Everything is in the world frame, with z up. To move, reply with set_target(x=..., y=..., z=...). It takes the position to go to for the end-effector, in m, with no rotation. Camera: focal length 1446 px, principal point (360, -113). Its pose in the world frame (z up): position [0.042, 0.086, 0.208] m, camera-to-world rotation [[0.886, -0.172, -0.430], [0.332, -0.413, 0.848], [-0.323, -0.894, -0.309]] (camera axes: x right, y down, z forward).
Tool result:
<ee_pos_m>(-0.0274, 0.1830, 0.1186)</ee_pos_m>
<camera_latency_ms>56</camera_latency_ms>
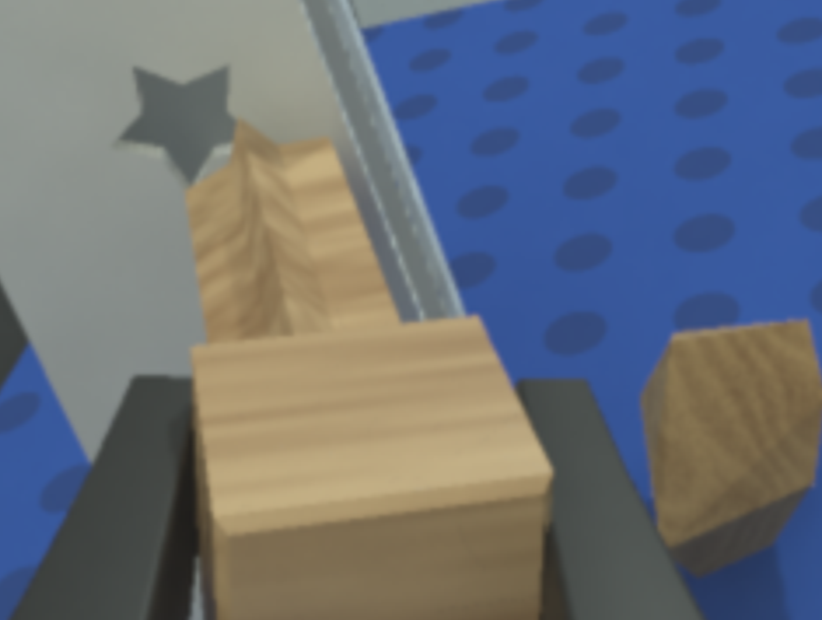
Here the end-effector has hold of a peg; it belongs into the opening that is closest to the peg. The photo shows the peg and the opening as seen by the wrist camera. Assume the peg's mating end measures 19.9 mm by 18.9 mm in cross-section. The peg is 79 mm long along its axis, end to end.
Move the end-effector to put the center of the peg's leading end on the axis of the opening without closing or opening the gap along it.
set_target(x=-0.0343, y=0.1804, z=0.1289)
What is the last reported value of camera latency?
56 ms
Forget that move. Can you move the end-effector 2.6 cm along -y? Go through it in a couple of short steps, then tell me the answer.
Now at (-0.0274, 0.1830, 0.1186)
Move by (0.0000, -0.0260, 0.0000)
x: -0.0274 + 0.0000 = -0.0274
y: 0.1830 - 0.0260 = 0.1570
z: 0.1186 + 0.0000 = 0.1186
Answer: set_target(x=-0.0274, y=0.1570, z=0.1186)
